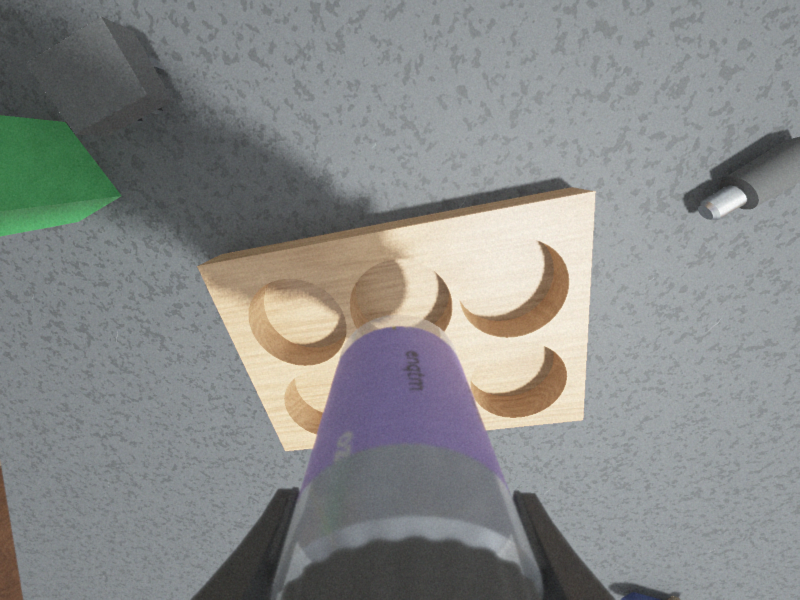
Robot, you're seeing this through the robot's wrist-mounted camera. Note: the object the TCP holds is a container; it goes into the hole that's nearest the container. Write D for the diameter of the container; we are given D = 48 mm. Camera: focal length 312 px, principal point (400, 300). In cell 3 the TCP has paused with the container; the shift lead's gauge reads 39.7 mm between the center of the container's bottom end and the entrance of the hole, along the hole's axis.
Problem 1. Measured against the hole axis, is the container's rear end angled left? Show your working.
Leading end at (398, 366)
50 mm back along its center line: (402, 475)
If it were straight, that would be at (388, 482)
The difference has a component of 13.1 px right
At about 3.85 px/mm, that's 13.1 / 3.85 = 3.4 mm
Its rear end leans asin(3.4 / 50) = 4° that way, so its leading end points left
=> no
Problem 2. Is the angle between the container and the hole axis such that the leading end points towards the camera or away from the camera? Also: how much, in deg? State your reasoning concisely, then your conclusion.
Leading end at (398, 366)
50 mm back along its center line: (402, 475)
If it were straight, that would be at (388, 482)
The difference has a component of 7.8 px towards the camera
At about 2.6 px/mm, that's 7.8 / 2.6 = 3.0 mm
Its rear end leans asin(3.0 / 50) = 3° that way, so its leading end points away from the camera
=> 3° away
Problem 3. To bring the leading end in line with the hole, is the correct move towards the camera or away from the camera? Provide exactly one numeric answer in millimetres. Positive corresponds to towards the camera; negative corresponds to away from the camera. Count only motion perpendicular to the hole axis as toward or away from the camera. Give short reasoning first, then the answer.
Leading end at (398, 366), hole at (400, 308)
Gap along the axis ≈ 39.7 mm
Pushed straight in, it lands at (402, 320)
Its miss has a component of 11.2 px away from the camera
Scale that way ≈ 1.72 px/mm
Offset = 11.2 / 1.72 = 6.5 mm
=> 6.5
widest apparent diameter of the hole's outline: 103 px
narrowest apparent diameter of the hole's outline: 92 px
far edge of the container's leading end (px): (394, 409)
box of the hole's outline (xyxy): [350, 259, 452, 352]
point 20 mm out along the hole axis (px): (398, 328)
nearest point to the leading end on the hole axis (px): (396, 352)
